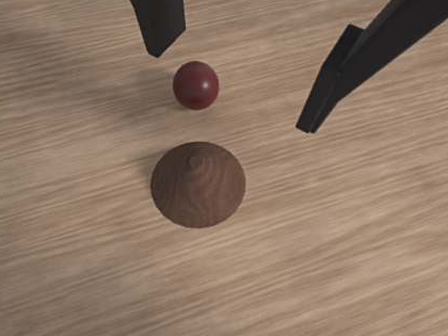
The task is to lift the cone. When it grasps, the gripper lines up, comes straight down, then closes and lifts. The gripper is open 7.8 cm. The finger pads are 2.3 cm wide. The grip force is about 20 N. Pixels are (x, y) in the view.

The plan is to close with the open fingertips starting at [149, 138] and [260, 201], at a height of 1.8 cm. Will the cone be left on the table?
Yes.
